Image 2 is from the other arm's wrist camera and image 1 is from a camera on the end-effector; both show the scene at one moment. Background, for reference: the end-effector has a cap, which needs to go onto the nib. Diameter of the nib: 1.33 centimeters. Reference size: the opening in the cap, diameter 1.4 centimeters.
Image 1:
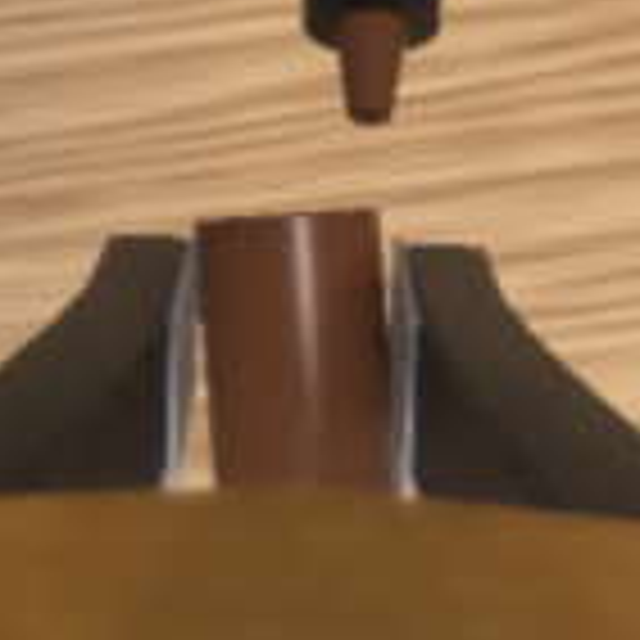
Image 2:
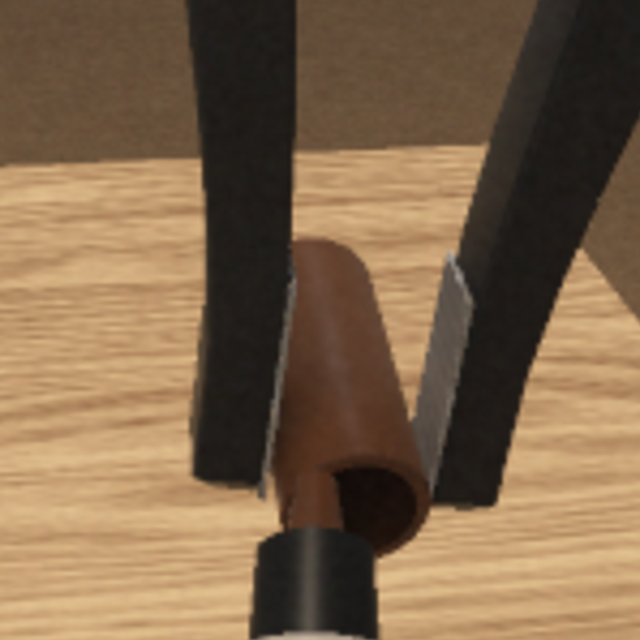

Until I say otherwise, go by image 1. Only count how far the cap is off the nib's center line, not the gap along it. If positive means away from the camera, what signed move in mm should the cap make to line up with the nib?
-14 mm
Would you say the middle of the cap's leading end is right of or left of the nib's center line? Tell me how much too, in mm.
Left, 7 mm
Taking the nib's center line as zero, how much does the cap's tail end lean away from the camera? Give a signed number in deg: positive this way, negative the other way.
19
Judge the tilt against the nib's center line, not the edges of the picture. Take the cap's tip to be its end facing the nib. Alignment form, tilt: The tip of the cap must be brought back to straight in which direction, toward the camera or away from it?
The tip must be brought back 19° away from the camera.
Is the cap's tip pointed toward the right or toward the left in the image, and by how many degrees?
Toward the left, 6°
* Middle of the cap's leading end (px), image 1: x=286, y=213
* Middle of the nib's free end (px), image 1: x=369, y=116
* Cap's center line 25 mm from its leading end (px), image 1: x=305, y=478
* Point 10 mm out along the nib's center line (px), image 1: x=367, y=227
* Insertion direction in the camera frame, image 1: [0.03, -0.96, 0.29]
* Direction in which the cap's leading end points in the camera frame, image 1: [-0.07, -1.00, -0.04]
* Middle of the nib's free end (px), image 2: x=316, y=480
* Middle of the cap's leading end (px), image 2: x=356, y=512
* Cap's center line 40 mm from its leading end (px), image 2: x=306, y=296
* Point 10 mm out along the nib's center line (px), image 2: x=317, y=396
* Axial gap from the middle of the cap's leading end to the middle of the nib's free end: 4 mm
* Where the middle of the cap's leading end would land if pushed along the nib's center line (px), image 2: x=356, y=545
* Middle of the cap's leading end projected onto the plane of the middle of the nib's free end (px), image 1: x=287, y=171
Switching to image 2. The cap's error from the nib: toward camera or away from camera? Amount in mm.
Away from camera, 15 mm.
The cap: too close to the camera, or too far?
Too far
